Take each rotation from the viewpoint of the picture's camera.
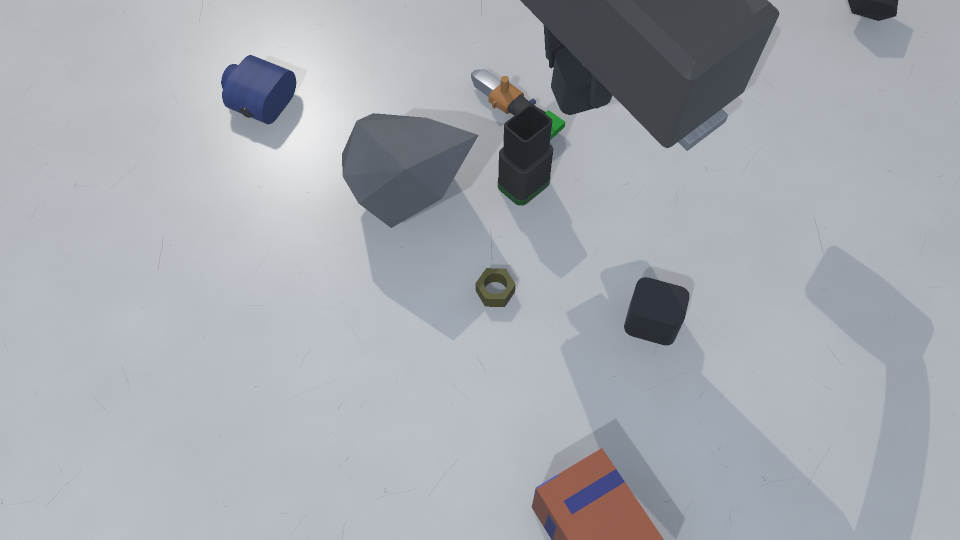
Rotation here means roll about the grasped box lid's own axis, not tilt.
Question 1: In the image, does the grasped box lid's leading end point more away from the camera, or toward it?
Away

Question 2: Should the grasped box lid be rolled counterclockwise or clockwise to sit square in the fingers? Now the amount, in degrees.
Counterclockwise, 19.7°
